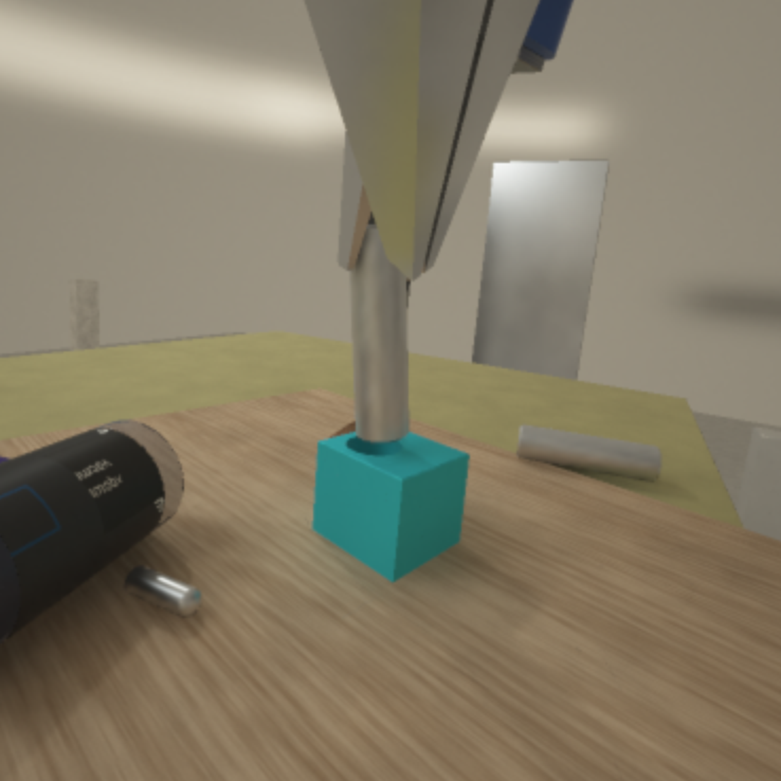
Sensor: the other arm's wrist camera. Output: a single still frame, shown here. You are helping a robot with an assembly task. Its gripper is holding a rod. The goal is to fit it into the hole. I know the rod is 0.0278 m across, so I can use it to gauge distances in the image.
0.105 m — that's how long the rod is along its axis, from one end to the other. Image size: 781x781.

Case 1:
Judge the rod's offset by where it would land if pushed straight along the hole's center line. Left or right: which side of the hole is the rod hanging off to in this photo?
right
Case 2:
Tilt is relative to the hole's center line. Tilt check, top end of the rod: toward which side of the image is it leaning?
Left
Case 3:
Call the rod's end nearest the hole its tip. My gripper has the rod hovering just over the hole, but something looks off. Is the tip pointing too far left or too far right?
Too far right.
